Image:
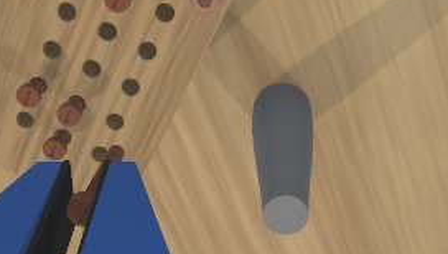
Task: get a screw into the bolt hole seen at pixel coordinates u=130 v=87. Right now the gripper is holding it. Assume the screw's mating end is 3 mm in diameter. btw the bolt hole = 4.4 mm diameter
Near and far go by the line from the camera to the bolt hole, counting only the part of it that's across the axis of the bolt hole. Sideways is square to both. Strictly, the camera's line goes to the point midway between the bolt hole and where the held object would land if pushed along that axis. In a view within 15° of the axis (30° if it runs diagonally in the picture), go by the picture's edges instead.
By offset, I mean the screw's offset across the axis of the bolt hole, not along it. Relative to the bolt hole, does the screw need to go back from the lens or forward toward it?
Back from the lens, 5.7 mm.

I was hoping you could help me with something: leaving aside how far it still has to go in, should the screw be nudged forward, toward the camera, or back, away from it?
back

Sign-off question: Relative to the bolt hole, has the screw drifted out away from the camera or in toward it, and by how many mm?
In toward the camera, 5.7 mm

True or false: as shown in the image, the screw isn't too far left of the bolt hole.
True

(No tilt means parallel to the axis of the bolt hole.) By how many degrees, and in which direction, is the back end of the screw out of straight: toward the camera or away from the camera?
4°, away from the camera
